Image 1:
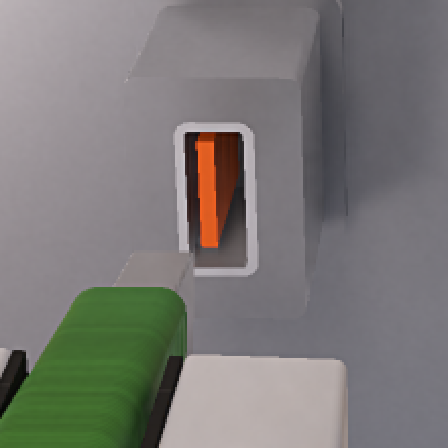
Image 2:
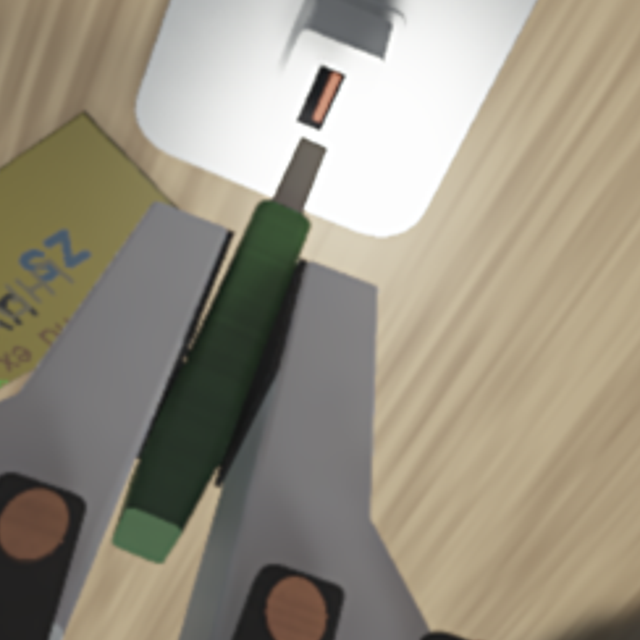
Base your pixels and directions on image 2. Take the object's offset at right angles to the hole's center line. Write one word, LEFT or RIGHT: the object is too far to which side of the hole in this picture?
RIGHT
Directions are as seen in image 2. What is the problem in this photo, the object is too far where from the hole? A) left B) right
B
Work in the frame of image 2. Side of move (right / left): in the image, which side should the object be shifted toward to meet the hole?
Left
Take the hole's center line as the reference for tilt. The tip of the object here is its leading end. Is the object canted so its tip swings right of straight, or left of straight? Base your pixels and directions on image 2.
Right
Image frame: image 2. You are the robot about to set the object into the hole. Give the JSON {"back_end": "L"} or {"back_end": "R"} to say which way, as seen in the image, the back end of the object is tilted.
{"back_end": "L"}
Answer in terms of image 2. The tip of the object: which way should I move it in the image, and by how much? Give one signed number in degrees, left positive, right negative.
3°
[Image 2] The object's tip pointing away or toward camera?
toward
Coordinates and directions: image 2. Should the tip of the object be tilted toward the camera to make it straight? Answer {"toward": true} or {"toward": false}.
{"toward": false}
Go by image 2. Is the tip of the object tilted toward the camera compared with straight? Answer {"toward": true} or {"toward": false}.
{"toward": true}
